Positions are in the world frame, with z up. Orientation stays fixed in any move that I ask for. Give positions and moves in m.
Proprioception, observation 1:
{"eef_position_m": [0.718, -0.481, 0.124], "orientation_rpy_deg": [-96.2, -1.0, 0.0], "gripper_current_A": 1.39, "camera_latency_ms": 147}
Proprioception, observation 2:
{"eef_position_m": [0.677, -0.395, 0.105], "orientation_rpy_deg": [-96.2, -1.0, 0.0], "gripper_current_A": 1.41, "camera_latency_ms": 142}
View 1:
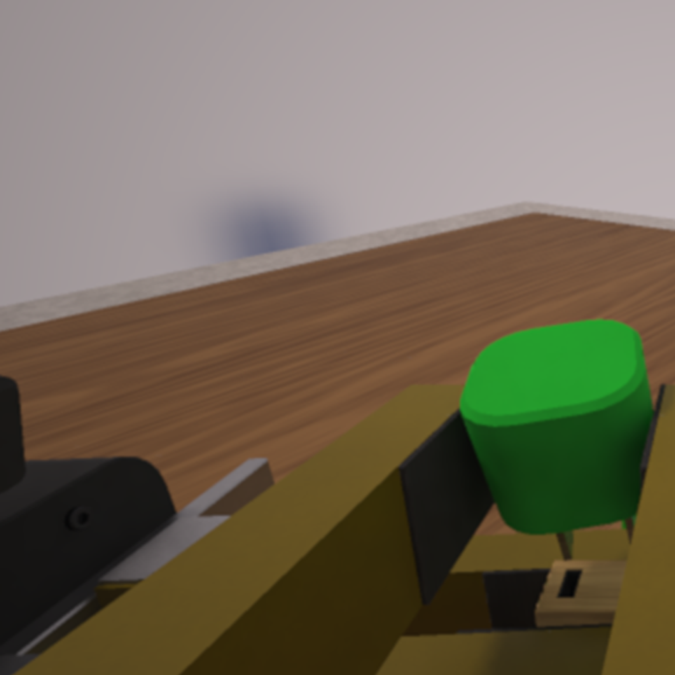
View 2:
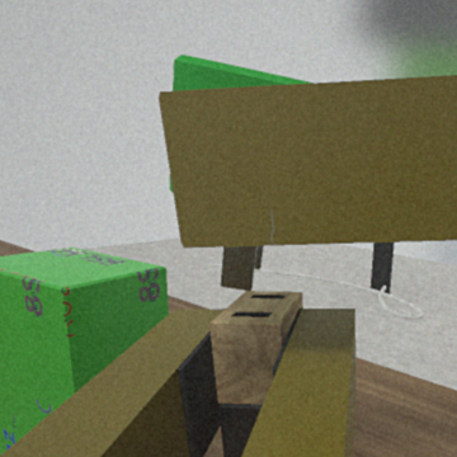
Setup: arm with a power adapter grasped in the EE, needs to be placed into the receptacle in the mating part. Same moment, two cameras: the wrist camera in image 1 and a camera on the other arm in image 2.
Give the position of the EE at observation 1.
[0.718, -0.481, 0.124]
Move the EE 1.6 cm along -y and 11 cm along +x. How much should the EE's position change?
[0.110, -0.016, 0.000]
